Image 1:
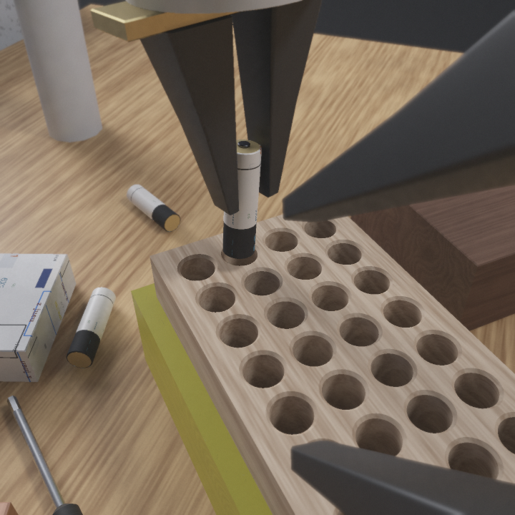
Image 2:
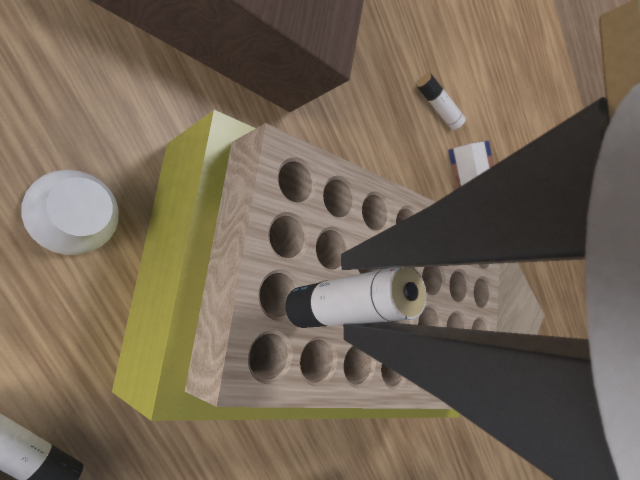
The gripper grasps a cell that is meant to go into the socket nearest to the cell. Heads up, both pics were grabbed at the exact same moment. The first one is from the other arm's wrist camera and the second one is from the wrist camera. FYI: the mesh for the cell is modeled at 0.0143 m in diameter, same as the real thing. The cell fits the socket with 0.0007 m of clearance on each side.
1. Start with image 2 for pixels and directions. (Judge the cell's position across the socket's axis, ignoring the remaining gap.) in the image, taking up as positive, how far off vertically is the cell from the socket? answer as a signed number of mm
-3.9 mm
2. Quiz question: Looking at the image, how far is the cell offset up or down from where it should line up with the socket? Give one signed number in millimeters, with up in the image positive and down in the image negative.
-3.9 mm
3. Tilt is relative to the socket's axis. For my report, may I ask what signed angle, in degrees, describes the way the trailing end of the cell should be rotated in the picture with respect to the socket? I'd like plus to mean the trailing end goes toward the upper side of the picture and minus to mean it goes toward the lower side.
-7°
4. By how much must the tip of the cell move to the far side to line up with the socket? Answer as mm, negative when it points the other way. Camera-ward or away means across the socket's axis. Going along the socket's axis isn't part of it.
-4.9
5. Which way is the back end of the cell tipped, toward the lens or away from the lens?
Toward the lens
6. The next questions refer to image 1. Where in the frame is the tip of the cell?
(238, 250)
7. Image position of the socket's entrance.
(240, 252)
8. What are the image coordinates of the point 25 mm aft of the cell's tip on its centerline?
(241, 201)
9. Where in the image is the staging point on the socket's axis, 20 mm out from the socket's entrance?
(239, 218)
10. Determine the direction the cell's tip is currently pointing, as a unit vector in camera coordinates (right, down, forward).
[-0.06, 0.82, 0.57]
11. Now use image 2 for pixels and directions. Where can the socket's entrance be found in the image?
(280, 294)
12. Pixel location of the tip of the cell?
(302, 307)
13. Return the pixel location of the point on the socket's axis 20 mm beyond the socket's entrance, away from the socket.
(314, 295)
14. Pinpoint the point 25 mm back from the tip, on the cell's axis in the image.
(347, 300)
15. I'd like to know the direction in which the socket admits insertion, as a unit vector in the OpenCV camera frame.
[-0.62, 0.08, 0.78]
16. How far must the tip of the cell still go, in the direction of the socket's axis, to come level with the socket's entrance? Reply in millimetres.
6.8 mm
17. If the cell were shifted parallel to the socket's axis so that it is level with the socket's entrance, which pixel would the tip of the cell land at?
(291, 306)
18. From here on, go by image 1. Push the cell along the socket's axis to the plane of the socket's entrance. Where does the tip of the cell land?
(239, 261)
